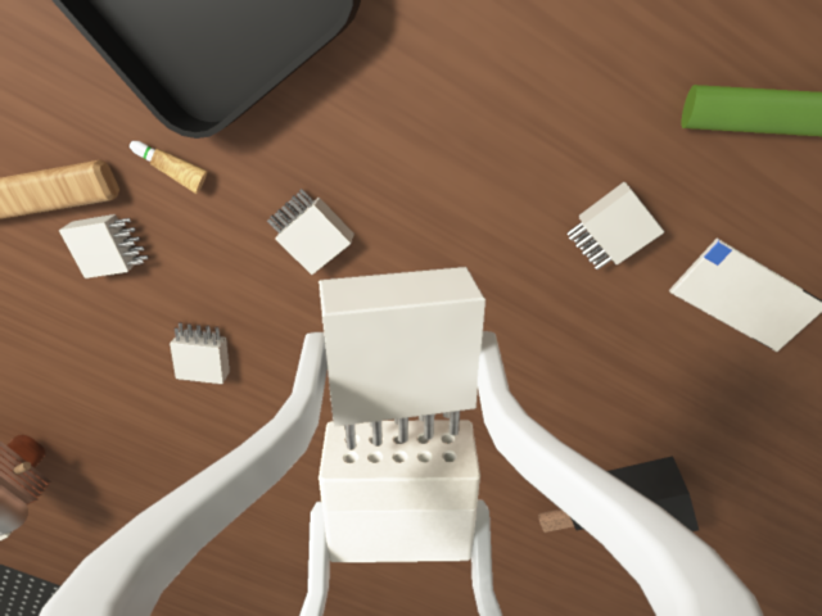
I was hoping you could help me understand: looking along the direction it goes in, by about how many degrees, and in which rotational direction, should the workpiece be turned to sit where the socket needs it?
10° clockwise
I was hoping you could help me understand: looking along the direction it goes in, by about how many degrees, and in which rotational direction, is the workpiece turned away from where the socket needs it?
10° counterclockwise
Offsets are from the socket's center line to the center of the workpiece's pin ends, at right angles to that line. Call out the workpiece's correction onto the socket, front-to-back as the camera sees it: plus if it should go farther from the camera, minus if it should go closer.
+2 mm
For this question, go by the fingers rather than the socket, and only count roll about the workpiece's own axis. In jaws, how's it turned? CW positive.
-10°
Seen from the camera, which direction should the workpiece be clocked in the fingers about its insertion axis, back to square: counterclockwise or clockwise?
clockwise
